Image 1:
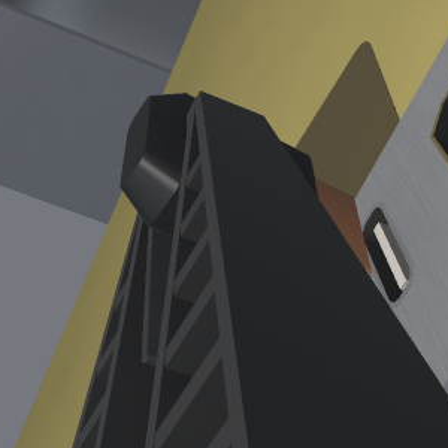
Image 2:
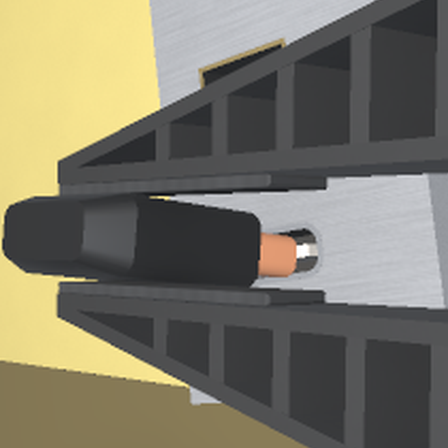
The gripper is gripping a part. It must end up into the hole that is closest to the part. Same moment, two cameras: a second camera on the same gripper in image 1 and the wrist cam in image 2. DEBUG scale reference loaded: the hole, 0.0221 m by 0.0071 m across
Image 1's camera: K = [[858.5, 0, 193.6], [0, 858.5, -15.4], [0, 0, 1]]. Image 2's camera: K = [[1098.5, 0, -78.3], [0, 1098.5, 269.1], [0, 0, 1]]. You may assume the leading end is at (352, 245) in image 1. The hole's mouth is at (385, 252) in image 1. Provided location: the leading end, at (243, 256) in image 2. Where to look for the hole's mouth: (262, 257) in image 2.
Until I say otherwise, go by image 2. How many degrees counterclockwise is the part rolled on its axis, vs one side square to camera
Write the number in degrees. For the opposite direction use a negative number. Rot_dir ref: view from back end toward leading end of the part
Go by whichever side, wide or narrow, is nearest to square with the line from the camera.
5

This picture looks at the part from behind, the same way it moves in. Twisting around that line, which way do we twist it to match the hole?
Counterclockwise.

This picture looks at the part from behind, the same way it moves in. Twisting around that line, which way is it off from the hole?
Clockwise.

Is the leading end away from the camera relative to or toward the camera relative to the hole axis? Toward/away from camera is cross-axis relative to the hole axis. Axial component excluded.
Toward

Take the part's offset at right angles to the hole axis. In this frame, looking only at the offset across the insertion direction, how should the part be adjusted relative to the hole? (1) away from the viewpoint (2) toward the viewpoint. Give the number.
1
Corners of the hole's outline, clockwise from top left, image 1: (378, 202), (413, 275), (392, 308), (360, 232)
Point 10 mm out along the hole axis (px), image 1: (335, 233)
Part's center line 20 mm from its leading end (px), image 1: (254, 197)
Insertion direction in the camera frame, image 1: [0.91, 0.39, 0.18]
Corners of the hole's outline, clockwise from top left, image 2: (211, 245), (314, 226), (319, 269), (215, 285)
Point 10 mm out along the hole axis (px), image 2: (222, 257)
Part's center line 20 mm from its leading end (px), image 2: (156, 245)
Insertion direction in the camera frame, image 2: [0.84, -0.01, 0.55]
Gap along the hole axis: 7.1 mm
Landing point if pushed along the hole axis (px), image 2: (271, 255)
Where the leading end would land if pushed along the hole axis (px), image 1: (387, 258)

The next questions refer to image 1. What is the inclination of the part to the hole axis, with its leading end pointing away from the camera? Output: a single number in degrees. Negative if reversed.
3

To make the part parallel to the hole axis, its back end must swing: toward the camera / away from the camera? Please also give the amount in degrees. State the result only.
3° away
